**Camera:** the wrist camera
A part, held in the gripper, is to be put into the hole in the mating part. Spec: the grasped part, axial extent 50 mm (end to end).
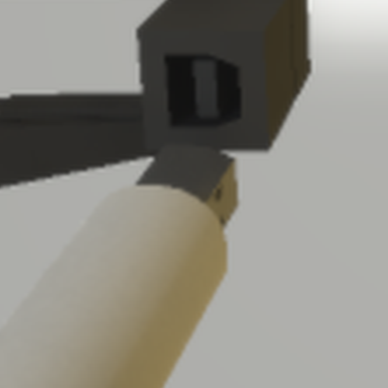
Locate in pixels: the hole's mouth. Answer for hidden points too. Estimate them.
(203, 91)
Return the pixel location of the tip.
(203, 178)
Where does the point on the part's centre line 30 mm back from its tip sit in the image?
(79, 366)
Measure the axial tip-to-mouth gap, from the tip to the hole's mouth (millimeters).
3 mm
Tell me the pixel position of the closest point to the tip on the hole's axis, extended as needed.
(195, 103)
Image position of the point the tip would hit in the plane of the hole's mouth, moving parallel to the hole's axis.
(211, 164)
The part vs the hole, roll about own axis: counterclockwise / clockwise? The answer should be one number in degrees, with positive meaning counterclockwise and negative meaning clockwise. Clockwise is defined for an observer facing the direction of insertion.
0.0
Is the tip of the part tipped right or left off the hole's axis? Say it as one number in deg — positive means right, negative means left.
3.9
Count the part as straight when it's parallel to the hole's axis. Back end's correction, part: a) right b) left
a
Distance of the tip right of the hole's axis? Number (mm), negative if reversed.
0
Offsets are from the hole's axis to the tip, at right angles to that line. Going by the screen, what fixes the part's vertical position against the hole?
Bring it higher
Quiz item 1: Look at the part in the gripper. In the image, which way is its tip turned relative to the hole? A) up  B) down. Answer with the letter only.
A
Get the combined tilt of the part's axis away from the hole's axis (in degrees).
5.4 degrees
